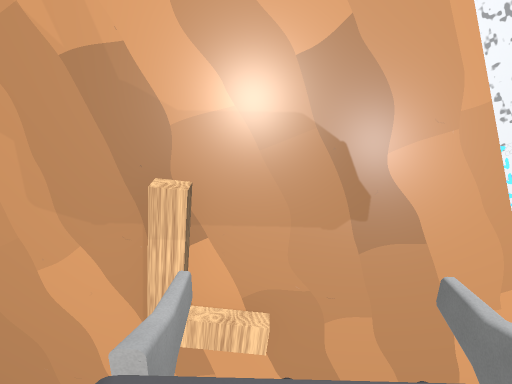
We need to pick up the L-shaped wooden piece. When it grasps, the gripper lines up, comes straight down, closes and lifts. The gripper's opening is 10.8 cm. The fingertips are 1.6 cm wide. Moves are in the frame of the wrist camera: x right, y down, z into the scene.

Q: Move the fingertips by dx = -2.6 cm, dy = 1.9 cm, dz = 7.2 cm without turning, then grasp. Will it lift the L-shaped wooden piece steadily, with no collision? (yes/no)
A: no
